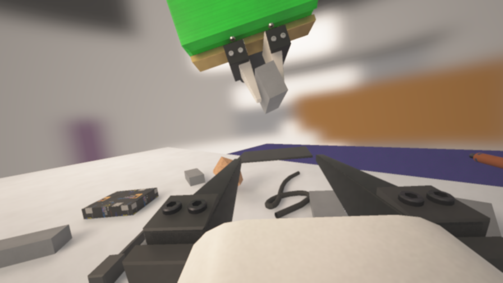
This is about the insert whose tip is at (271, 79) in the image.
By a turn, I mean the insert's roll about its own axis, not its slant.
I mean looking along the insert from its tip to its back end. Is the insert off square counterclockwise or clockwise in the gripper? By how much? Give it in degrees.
7.1 degrees counterclockwise

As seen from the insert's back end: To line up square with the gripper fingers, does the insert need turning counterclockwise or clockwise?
Counterclockwise

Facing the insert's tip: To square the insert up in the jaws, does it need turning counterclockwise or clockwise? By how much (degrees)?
7.1 degrees clockwise

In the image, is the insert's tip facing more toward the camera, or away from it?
Toward

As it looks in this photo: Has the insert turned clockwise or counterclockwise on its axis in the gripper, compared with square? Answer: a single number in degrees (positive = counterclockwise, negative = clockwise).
7.1
